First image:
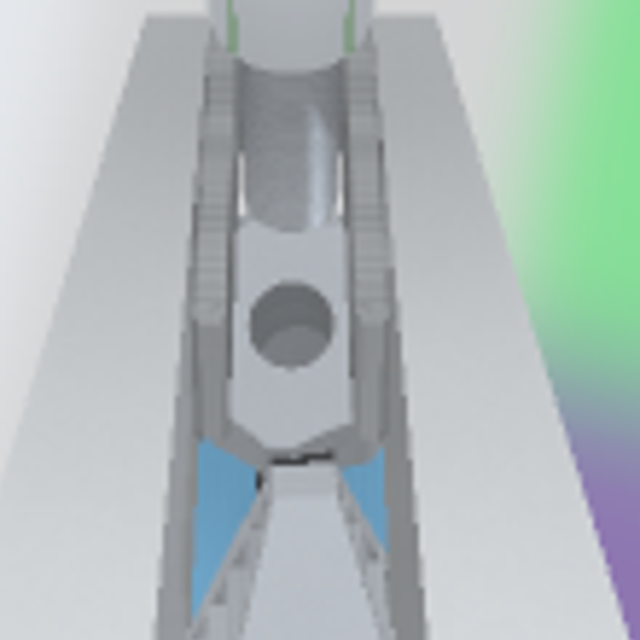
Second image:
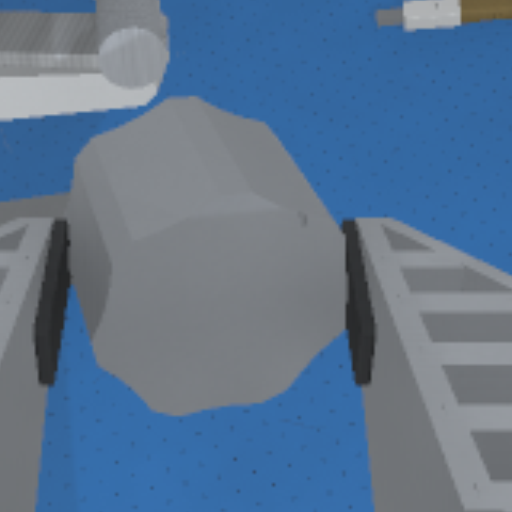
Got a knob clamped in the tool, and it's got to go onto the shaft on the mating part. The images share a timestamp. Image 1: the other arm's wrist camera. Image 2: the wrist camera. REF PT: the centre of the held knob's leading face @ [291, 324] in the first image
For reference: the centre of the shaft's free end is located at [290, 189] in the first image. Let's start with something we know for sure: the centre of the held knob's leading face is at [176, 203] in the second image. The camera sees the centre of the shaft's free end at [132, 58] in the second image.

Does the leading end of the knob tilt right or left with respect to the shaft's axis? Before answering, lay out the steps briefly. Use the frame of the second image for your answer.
Leading end at [176, 203]
10 mm back along its center line: [202, 259]
If it were straight, that would be at [184, 266]
The difference has a component of 18.9 px right
At about 10.62 px/mm, that's 18.9 / 10.62 = 1.8 mm
Its rear end leans asin(1.8 / 10) = 10° that way, so its leading end points left
Final answer: left

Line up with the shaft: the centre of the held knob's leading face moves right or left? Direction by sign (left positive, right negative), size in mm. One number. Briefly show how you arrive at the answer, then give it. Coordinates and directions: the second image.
Leading end at [176, 203], shaft at [132, 58]
Gap along the axis ≈ 31.0 mm
Pushed straight on, it lands at [156, 56]
Its miss has a component of 24.2 px right
Scale that way ≈ 8.0 px/mm
Offset = 24.2 / 8.0 = 3.0 mm
Final answer: 3.0

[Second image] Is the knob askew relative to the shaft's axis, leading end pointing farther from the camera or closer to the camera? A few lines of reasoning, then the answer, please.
Leading end at [176, 203]
10 mm back along its center line: [202, 259]
If it were straight, that would be at [184, 266]
The difference has a component of 4.1 px closer to the camera
At about 8.15 px/mm, that's 4.1 / 8.15 = 0.5 mm
Its rear end leans asin(0.5 / 10) = 3° that way, so its leading end points farther from the camera
Final answer: farther
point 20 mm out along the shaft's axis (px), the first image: [290, 299]
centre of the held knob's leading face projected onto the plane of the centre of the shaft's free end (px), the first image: [291, 160]

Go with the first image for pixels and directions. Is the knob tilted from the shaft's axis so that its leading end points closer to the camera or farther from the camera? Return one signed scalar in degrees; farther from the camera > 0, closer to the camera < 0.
-10

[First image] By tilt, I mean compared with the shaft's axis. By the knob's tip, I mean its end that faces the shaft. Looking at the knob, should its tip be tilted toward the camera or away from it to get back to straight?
away

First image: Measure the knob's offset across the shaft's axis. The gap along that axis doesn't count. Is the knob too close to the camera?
No.
